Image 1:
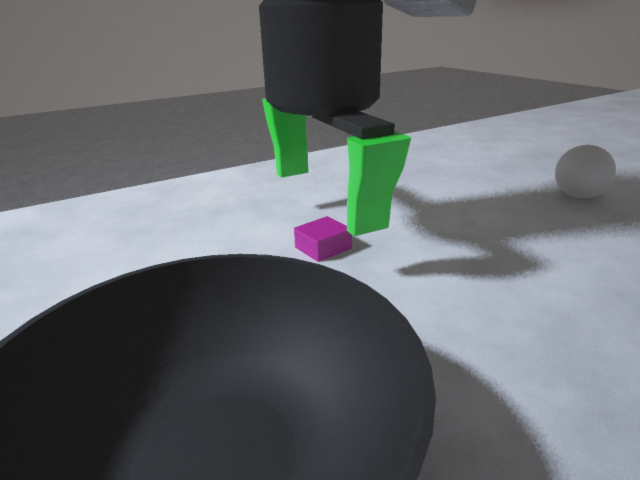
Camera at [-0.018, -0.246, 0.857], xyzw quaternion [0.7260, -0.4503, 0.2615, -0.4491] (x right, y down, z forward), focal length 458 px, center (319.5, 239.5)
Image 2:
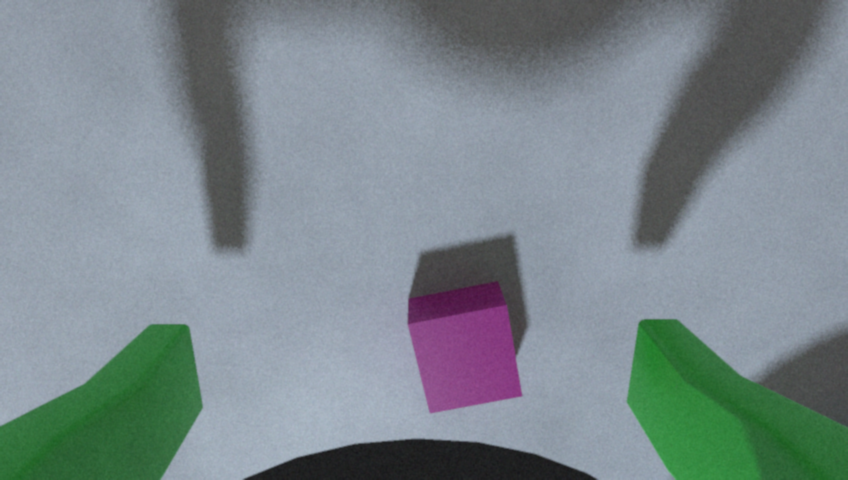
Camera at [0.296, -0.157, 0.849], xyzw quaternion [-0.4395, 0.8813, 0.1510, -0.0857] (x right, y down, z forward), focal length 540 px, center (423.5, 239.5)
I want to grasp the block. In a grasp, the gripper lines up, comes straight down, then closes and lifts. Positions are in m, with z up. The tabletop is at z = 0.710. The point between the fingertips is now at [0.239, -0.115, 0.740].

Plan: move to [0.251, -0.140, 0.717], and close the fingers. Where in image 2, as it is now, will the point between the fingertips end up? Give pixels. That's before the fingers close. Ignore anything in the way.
[463, 233]

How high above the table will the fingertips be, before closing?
0.007 m

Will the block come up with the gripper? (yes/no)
no

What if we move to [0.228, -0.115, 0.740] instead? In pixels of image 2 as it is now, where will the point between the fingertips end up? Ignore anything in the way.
[443, 397]
